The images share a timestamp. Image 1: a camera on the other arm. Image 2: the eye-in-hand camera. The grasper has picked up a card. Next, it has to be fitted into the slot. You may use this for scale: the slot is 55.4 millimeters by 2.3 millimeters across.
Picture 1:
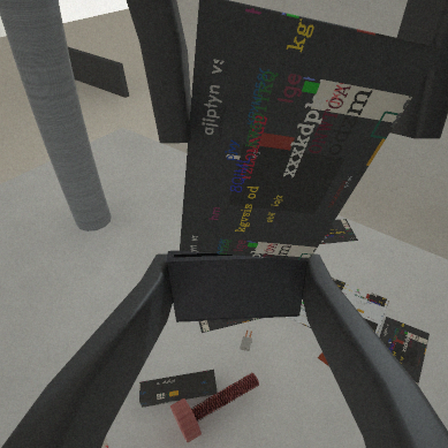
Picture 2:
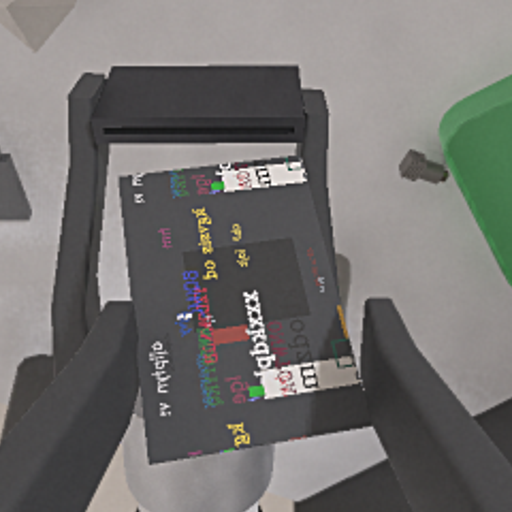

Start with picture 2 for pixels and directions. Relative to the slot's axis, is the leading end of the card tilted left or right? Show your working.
Leading end at (210, 166)
50 mm back along its center line: (238, 313)
If it were straight, that would be at (200, 273)
The difference has a component of 45.0 px right
At about 4.01 px/mm, that's 45.0 / 4.01 = 11.2 mm
Its tail end leans asin(11.2 / 50) = 13° that way, so its leading end points left
Answer: left
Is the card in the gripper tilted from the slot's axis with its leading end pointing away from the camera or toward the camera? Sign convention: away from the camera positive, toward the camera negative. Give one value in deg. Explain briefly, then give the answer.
Leading end at (210, 166)
50 mm back along its center line: (238, 313)
If it were straight, that would be at (200, 273)
The difference has a component of 45.0 px away from the camera
At about 3.04 px/mm, that's 45.0 / 3.04 = 14.8 mm
Its tail end leans asin(14.8 / 50) = 17° that way, so its leading end points toward the camera
Answer: -17
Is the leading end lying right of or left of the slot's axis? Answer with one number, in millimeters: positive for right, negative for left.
4.5
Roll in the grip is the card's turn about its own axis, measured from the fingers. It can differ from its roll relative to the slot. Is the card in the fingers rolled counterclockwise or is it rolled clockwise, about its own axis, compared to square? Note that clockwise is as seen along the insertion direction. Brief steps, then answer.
Across its leading end, its midline runs from (122, 176) to (296, 155)
Square in the fingers, that would run from (123, 178) to (296, 154)
So it's rolled about 2° clockwise
Answer: clockwise
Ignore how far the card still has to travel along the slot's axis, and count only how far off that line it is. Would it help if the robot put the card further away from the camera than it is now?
No
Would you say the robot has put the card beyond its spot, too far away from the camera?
Yes
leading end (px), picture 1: (246, 255)
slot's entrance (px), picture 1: (237, 253)
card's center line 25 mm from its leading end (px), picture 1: (260, 215)
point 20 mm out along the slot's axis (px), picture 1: (237, 213)
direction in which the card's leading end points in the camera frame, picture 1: [-0.20, 0.52, 0.83]
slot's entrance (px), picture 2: (199, 130)
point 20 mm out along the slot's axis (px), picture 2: (194, 165)
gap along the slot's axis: 5.1 mm
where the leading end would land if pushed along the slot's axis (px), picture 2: (211, 157)
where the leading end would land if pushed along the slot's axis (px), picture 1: (246, 265)
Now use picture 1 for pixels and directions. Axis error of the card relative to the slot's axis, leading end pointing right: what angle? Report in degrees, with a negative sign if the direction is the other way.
-11
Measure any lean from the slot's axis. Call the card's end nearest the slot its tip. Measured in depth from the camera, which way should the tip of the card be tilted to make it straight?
Toward the camera
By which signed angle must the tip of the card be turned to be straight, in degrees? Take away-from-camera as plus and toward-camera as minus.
-19°
